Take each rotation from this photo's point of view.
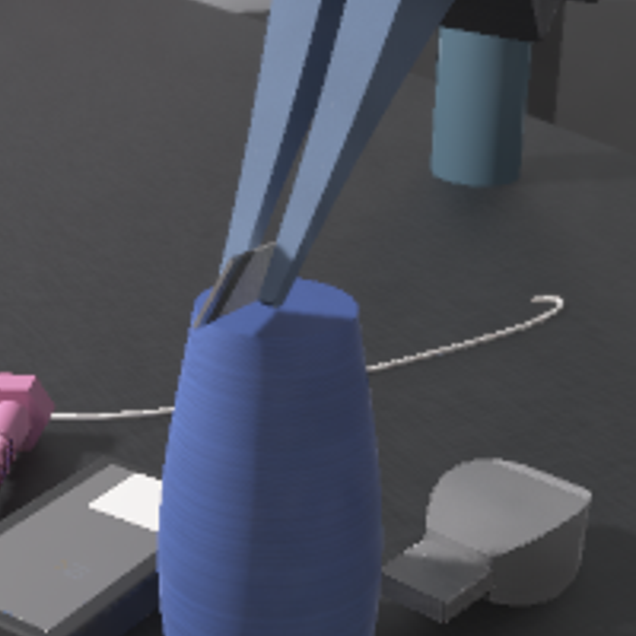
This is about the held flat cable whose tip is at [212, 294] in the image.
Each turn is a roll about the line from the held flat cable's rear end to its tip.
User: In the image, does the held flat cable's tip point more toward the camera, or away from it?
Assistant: Toward
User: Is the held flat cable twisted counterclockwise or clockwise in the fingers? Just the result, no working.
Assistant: Clockwise
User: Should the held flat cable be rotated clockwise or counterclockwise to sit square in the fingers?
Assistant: Counterclockwise
